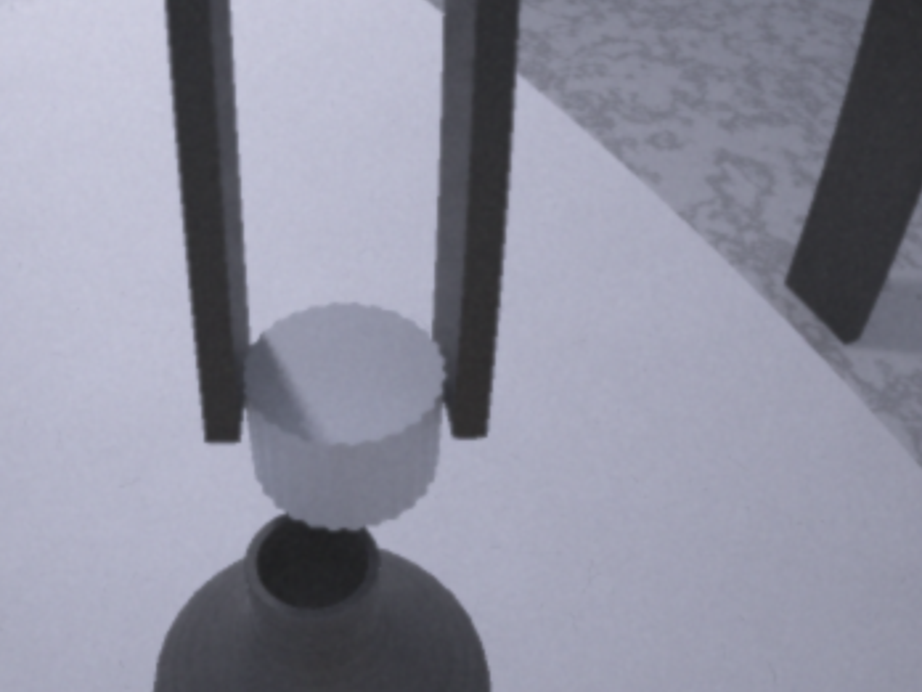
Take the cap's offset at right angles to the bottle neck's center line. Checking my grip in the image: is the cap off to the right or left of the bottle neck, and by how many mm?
Right, 5 mm
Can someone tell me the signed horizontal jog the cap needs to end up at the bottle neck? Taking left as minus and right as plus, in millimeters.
-5 mm
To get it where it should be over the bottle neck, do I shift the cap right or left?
left
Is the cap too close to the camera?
No.
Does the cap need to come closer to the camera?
Yes.
